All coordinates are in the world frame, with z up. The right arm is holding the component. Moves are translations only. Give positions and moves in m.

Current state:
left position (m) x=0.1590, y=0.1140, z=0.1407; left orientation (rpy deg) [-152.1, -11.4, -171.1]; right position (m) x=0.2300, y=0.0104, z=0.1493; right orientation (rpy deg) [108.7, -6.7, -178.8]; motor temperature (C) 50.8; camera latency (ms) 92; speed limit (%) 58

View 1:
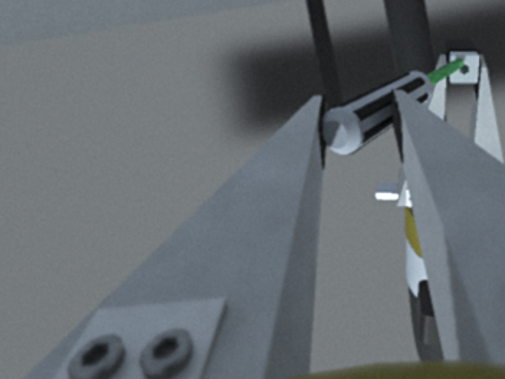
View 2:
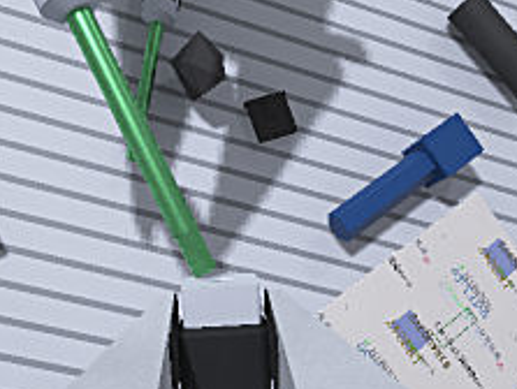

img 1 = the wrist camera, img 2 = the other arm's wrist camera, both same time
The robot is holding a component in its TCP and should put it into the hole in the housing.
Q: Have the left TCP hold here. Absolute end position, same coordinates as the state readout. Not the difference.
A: x=0.1590, y=0.1140, z=0.1407
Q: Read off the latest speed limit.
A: 58%
